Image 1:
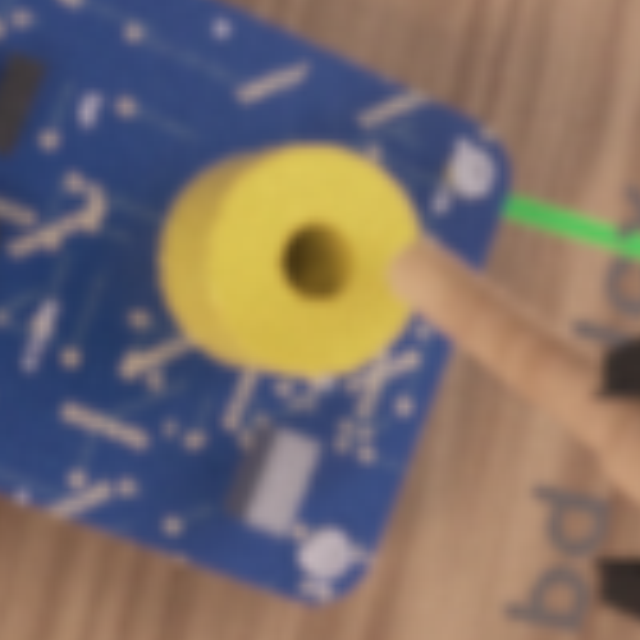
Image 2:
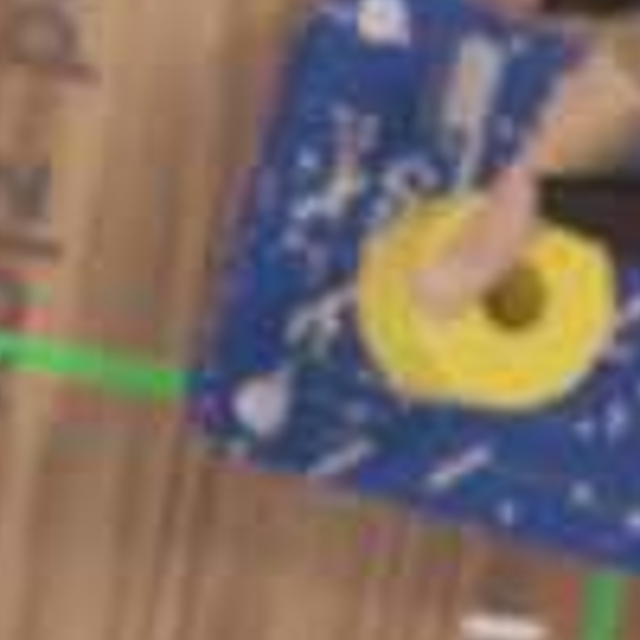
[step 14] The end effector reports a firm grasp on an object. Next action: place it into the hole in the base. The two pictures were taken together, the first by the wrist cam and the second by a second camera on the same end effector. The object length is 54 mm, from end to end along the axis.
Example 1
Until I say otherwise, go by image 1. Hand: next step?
Tilt the object's tail end 18° toward the top of the picture and 5° nearer to the camera, pivoting on its tip. Shift the object 0.6 mm toward the top of the picture and 8.8 mm nearer to the camera. Then push it straight in.

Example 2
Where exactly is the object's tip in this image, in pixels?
[417, 271]

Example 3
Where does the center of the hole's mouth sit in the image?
[317, 261]

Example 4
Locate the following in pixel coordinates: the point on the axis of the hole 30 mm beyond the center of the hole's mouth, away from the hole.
[456, 265]

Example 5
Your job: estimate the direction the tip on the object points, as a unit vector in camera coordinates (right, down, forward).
[-0.40, -0.39, 0.83]

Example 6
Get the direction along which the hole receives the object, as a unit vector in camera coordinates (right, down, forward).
[-0.36, -0.09, 0.93]

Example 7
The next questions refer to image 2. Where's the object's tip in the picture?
[440, 295]

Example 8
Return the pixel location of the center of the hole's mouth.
[515, 297]

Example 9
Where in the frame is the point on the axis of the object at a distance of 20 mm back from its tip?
[509, 221]

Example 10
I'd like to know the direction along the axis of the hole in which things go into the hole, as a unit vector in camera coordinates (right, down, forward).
[-0.31, 0.11, 0.95]

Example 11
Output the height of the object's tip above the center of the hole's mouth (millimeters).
2.4

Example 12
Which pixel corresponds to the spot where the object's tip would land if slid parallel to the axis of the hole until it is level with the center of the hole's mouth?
[430, 295]

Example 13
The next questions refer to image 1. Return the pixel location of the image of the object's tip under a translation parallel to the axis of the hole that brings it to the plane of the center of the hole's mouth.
[406, 270]

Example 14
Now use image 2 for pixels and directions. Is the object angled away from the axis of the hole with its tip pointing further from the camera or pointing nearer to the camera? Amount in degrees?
5° further

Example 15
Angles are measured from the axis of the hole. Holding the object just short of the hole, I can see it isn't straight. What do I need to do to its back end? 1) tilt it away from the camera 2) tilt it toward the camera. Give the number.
1
